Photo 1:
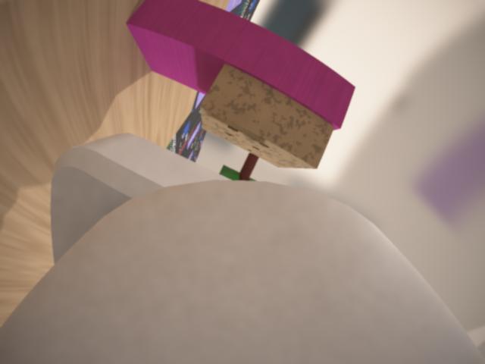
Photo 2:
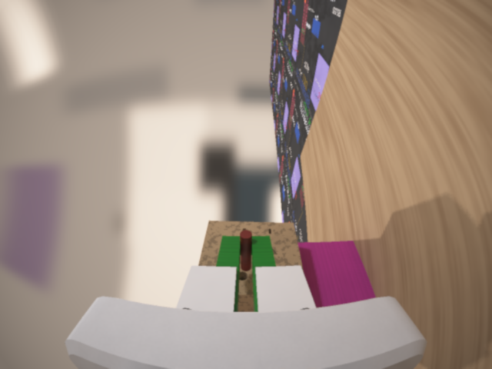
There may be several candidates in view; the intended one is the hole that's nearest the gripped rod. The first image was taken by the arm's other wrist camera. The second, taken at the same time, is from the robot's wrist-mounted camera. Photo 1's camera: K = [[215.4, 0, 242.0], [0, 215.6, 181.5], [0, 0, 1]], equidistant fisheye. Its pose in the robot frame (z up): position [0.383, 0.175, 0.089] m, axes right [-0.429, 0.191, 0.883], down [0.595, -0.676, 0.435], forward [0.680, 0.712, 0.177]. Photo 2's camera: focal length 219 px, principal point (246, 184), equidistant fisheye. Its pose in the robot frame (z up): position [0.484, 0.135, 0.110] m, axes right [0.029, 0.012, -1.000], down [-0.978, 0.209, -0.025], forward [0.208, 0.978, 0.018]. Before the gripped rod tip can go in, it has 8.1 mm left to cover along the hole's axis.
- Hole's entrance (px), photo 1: (263, 145)
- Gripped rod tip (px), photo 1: (254, 155)
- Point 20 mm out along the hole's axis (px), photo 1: (249, 174)
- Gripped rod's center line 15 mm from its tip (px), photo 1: (243, 177)
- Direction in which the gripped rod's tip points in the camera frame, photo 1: [0.43, -0.90, 0.00]
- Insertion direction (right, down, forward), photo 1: [0.44, -0.90, 0.00]
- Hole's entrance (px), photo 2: (242, 275)
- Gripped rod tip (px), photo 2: (245, 267)
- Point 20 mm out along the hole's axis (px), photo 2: (242, 258)
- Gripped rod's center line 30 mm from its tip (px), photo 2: (245, 236)
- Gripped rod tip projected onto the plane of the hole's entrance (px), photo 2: (245, 274)
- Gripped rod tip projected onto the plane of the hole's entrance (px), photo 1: (259, 143)
